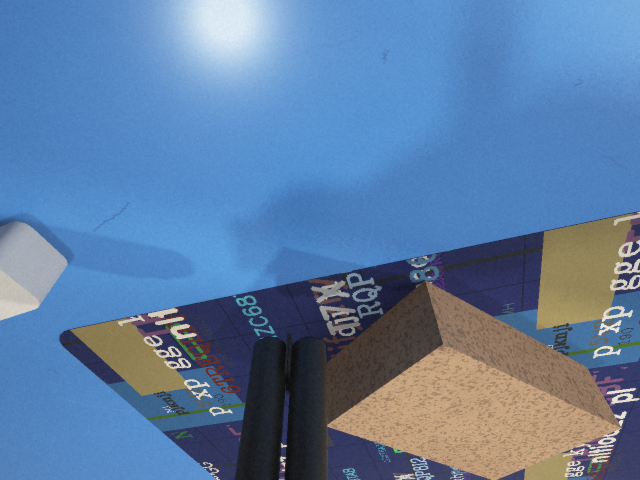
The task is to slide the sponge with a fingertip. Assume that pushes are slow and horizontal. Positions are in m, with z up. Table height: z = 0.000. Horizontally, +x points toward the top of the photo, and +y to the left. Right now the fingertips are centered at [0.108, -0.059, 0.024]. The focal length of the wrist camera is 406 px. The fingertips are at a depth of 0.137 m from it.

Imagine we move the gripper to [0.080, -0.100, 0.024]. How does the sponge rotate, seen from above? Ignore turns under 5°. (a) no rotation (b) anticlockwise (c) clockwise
a
